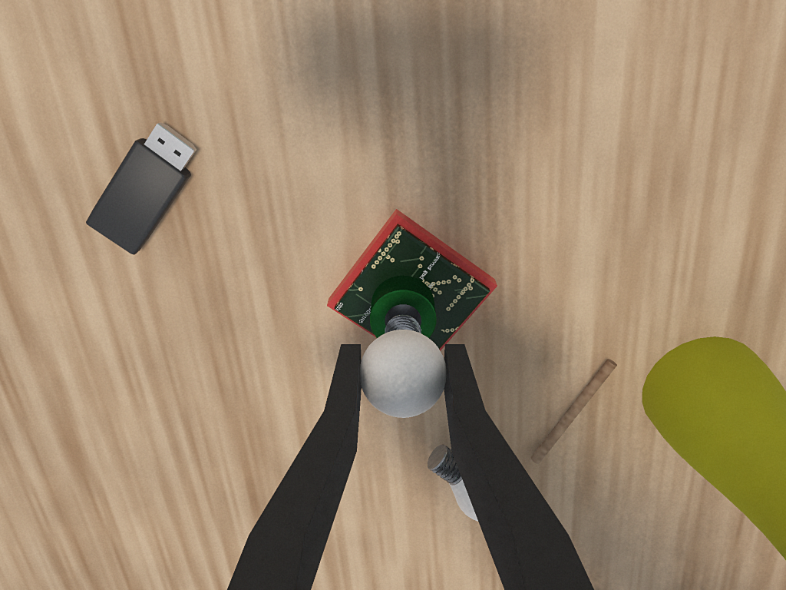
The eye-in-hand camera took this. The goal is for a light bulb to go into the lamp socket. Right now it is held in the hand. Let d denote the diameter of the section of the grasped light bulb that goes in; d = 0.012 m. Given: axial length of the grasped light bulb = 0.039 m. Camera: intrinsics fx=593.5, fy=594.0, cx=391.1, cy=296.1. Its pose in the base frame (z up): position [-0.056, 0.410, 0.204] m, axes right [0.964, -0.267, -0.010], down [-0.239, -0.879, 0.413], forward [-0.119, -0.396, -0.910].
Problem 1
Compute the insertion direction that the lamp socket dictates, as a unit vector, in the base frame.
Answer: [0.00, 0.00, -1.00]

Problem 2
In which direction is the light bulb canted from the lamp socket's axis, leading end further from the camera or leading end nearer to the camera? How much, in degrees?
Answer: 0°

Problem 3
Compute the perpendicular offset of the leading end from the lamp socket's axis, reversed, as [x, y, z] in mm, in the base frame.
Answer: [0.1, -0.1, 0.0]

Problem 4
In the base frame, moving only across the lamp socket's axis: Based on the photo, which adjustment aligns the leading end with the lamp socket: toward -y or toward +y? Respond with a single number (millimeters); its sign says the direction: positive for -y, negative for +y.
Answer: 0.1

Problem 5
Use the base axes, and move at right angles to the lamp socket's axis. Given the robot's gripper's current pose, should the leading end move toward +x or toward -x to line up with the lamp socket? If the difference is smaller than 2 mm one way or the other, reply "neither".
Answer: neither
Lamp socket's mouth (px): (403, 321)
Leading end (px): (402, 330)
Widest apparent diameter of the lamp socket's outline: 37 px
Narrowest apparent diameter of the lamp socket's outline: 33 px
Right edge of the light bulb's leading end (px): (420, 329)
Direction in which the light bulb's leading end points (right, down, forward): [0.02, -0.41, 0.91]
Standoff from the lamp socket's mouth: 6.7 mm
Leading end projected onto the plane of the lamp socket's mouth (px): (402, 320)
